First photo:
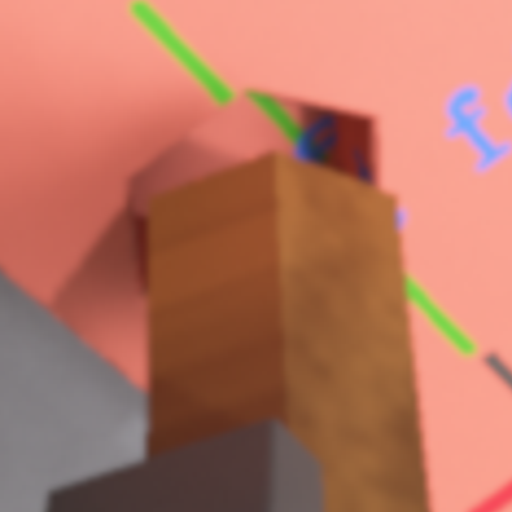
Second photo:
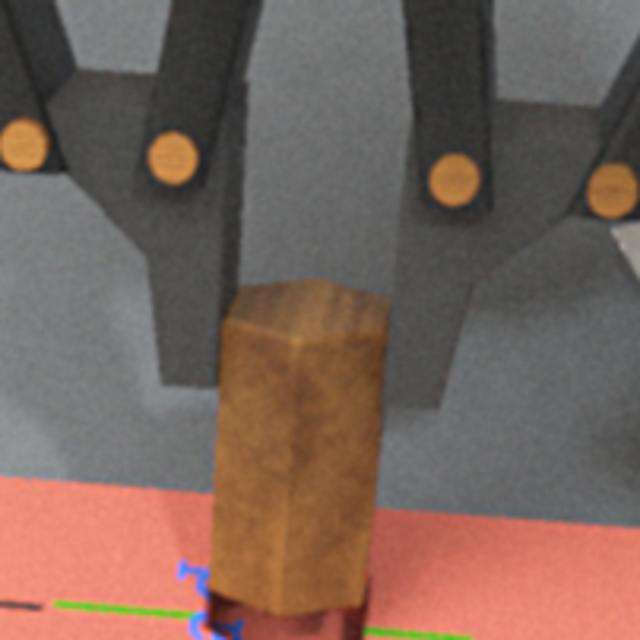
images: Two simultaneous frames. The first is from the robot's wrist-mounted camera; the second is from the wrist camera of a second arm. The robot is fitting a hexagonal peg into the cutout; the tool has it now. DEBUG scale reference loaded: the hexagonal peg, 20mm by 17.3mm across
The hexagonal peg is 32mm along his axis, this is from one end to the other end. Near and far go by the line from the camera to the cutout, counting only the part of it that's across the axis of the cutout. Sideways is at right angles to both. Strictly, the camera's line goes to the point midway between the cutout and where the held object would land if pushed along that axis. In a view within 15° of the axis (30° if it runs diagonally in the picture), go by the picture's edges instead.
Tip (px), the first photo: [271, 235]
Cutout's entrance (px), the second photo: [287, 599]
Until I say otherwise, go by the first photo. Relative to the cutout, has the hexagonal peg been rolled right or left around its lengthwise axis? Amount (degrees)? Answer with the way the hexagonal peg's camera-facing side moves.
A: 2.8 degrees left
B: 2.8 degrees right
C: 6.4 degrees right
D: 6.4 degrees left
B
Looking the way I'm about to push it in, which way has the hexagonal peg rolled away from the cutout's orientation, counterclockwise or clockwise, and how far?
Clockwise, 2.8°.
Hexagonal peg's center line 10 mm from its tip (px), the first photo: [277, 357]
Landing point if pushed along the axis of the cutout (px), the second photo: [288, 599]
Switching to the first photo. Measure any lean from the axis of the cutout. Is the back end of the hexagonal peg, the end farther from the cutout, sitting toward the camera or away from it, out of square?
Away from it
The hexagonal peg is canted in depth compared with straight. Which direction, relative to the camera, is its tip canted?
Toward the camera
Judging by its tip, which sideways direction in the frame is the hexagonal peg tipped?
Right
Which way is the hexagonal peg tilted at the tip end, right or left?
Right
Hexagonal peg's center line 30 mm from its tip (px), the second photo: [309, 323]
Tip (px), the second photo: [289, 579]
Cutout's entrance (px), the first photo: [257, 206]
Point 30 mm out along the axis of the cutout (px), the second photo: [301, 395]
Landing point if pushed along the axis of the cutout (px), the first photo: [258, 205]
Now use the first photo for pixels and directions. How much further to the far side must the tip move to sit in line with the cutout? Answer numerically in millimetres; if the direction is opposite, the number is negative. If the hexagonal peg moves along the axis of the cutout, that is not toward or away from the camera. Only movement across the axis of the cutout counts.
0
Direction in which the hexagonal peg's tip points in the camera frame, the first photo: [0.00, -0.64, 0.77]
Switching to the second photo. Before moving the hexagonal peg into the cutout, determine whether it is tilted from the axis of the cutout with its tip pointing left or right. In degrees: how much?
Left, 0.5 degrees
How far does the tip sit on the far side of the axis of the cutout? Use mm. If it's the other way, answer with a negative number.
0
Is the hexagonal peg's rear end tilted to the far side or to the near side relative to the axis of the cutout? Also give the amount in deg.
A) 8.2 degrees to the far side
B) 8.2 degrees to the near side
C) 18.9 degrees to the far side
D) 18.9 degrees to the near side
C
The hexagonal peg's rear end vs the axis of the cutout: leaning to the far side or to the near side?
Far side
